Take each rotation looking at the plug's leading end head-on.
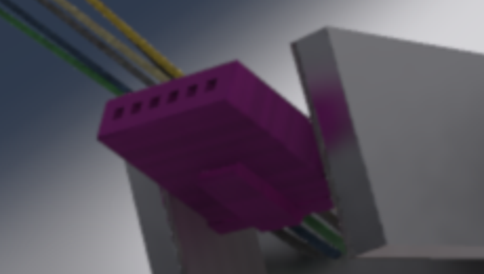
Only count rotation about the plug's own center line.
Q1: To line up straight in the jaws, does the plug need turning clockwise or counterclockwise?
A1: Counterclockwise
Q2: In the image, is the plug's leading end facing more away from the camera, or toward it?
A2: Toward
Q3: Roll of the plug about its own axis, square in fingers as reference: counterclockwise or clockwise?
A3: Clockwise
